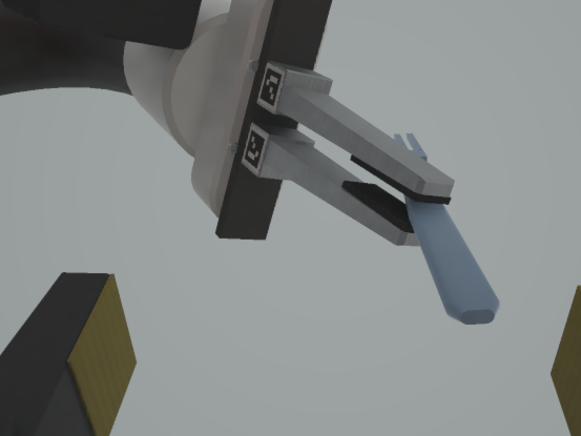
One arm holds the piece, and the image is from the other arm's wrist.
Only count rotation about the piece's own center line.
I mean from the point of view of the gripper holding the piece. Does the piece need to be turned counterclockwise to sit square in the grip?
Yes
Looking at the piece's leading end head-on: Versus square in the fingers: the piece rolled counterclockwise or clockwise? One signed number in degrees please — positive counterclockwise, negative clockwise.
+19
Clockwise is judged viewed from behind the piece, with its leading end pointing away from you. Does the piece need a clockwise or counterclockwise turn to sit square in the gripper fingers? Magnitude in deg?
Counterclockwise, 19°
